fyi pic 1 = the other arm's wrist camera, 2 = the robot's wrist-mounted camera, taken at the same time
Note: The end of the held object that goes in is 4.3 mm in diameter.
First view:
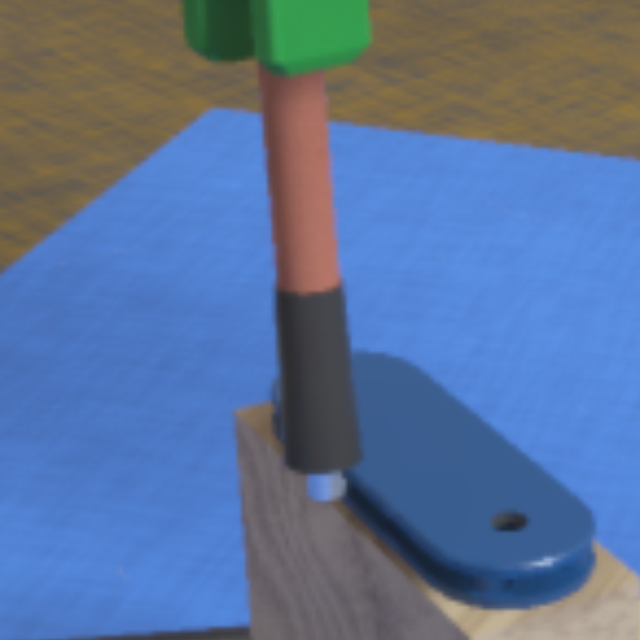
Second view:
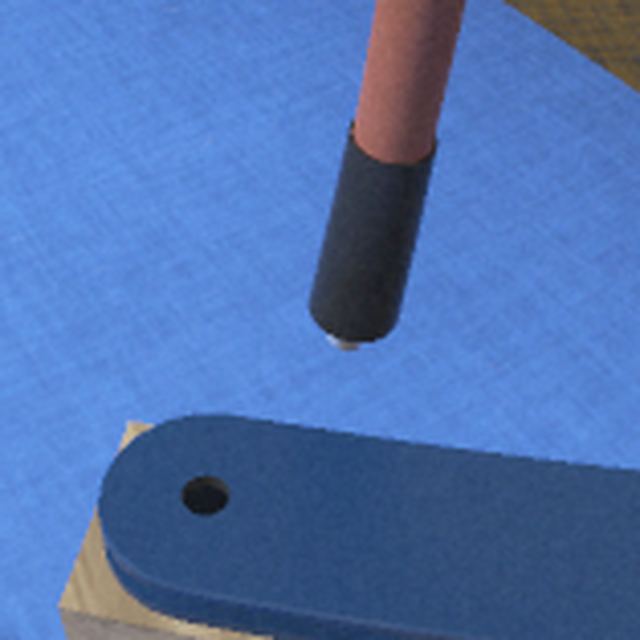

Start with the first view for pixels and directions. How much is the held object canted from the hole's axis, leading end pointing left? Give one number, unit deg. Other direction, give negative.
-2
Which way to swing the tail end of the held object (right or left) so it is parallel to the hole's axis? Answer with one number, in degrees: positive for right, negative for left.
2
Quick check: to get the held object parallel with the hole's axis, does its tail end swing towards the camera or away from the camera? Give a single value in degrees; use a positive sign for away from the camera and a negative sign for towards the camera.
-7
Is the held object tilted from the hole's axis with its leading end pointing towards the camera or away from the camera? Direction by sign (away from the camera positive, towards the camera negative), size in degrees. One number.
-7
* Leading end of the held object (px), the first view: (326, 493)
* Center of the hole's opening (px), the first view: (509, 521)
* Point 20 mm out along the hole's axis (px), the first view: (508, 384)
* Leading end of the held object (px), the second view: (347, 336)
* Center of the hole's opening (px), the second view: (205, 495)
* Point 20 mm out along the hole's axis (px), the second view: (197, 364)
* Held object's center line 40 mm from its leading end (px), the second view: (416, 25)
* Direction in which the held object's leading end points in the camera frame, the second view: [0.00, 0.75, 0.66]
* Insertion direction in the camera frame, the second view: [0.10, 0.78, 0.61]
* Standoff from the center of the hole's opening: 4.8 mm
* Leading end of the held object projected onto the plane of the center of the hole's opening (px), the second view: (344, 366)
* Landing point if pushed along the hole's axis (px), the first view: (328, 526)
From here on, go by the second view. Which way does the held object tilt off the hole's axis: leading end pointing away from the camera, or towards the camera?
Away
